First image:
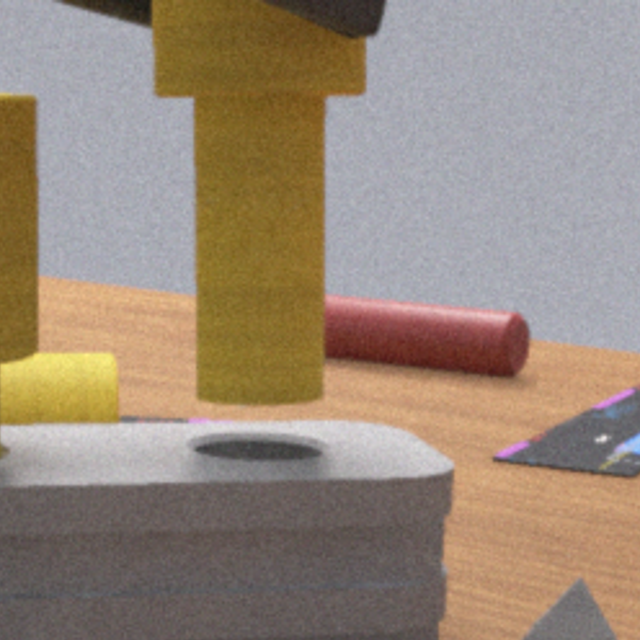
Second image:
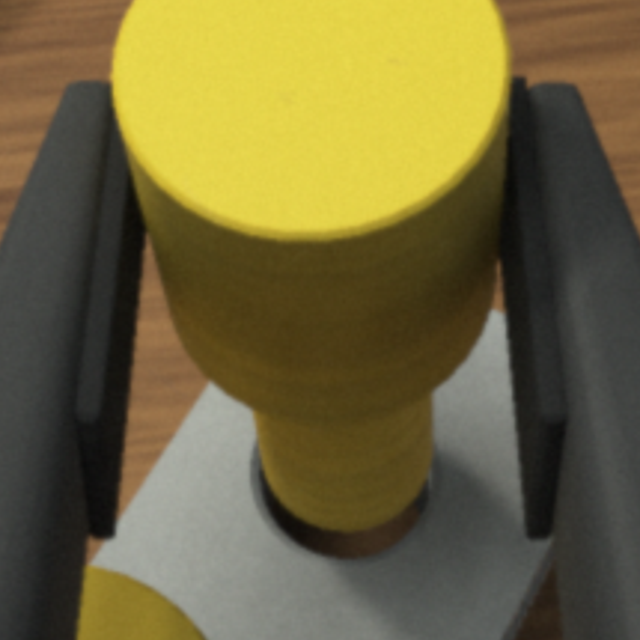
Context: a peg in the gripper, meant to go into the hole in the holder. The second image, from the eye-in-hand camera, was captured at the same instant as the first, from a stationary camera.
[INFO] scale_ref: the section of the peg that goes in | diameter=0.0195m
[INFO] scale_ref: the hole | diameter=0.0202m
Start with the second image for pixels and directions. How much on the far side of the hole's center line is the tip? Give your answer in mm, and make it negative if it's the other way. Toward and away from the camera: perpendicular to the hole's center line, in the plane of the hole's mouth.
0.0
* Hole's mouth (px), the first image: [258, 445]
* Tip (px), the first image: [260, 397]
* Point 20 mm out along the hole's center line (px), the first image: [262, 315]
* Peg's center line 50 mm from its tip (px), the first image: [259, 55]
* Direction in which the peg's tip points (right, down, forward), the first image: [0.01, 0.97, 0.25]
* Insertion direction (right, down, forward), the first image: [-0.02, 0.96, 0.29]
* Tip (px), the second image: [346, 445]
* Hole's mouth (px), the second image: [345, 469]
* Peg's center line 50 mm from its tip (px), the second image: [327, 240]
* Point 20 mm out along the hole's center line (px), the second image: [348, 402]
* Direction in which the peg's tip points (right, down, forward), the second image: [0.04, 0.59, 0.81]
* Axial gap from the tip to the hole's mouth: 7.5 mm
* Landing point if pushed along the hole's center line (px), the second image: [346, 469]
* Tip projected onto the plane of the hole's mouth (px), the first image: [258, 445]
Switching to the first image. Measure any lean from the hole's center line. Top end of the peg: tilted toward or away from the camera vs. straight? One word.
away
